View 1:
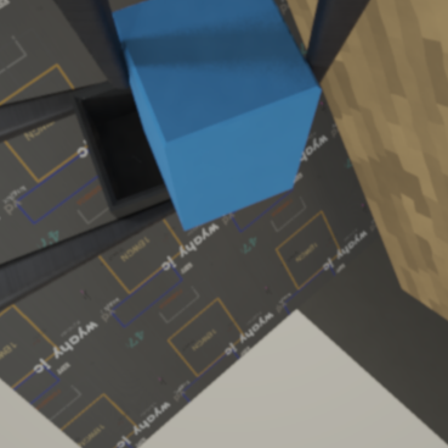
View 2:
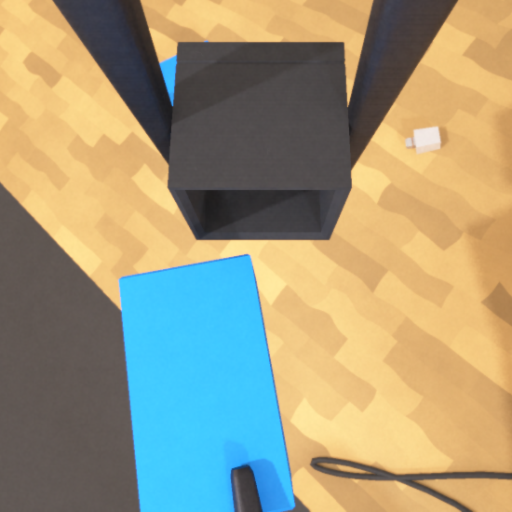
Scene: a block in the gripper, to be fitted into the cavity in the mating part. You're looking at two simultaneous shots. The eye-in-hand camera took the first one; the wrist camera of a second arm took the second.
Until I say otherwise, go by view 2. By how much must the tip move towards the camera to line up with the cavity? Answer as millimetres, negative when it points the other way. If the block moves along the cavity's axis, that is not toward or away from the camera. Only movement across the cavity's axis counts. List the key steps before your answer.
View 2: tip at (196, 277), cavity at (261, 218)
View 1: tip at (217, 160), cavity at (150, 130)
Let g be the gap along the axis, d the offset away from view 2's camera, and s the offset to the right in view 2
s ≈ -22.3 mm
In view 2 it looks 22.0 mm out along the axis: 0.94 g + 0.33 d + 0.03 s = 22.0
In view 1 it looks 21.7 mm across the axis (right is positive): 1.0 d = 21.7
Solving: g = 16.5 mm, d = 21.7 mm
Answer: 21.7

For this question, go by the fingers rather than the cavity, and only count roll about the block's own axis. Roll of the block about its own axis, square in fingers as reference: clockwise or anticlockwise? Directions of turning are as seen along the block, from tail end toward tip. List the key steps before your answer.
Across its tip, its midline runs from (140, 287) to (250, 267)
Square in the fingers, that would run from (138, 283) to (248, 272)
So it's rolled about 22° anticlockwise
Answer: anticlockwise

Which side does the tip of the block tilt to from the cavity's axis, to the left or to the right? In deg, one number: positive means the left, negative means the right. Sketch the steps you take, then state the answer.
Tip at (196, 277)
50 mm back along its center line: (216, 421)
If it were straight, that would be at (189, 423)
The difference has a component of 27.4 px to the right
At about 3.01 px/mm, that's 27.4 / 3.01 = 9.1 mm
Its tail end leans asin(9.1 / 50) = 10° that way, so its tip points to the left
Answer: 10
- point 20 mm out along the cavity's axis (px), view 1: (146, 115)
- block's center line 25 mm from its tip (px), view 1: (216, 131)
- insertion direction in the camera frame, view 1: [-0.06, 0.19, 0.98]
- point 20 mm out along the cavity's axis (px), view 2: (261, 276)
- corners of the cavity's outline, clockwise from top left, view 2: (182, 192), (337, 192), (321, 237), (204, 237)
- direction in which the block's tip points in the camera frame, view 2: [-0.18, -0.95, 0.27]
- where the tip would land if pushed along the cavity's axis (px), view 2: (198, 235)
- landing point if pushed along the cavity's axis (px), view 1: (215, 168)

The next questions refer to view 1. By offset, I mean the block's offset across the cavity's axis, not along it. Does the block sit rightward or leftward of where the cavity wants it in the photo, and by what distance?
Rightward, 26.8 mm

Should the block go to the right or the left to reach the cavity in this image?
The left
